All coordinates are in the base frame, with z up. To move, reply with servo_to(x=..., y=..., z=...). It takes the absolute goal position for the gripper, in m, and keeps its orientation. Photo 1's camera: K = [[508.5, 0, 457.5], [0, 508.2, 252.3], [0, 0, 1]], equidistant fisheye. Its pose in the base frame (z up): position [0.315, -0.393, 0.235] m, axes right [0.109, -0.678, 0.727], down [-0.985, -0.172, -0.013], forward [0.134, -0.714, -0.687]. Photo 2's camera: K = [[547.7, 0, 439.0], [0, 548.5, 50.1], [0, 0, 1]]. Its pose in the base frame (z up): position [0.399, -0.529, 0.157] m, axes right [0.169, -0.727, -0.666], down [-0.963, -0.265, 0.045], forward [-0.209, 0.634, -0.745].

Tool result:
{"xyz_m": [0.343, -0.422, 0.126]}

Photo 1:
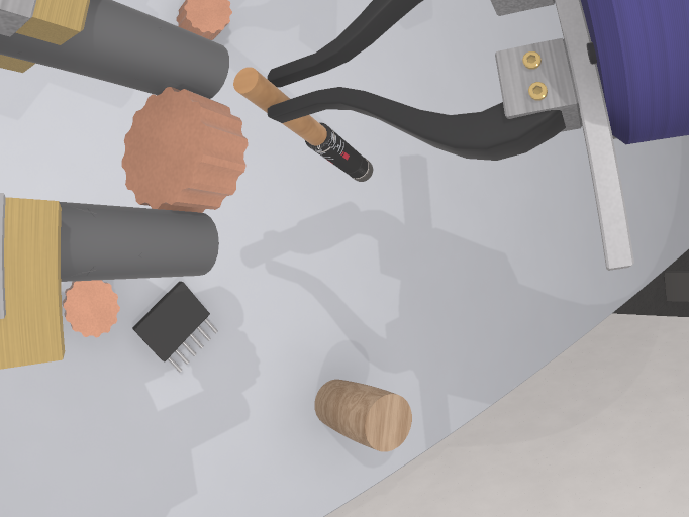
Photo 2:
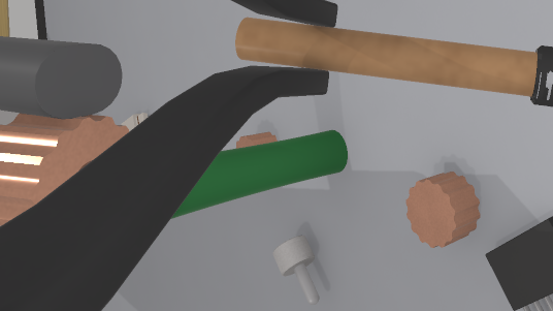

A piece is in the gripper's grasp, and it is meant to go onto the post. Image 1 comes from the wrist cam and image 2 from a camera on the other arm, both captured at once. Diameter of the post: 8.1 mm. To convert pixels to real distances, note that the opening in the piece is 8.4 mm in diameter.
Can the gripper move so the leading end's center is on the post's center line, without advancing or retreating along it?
servo_to(x=0.372, y=-0.415, z=0.119)
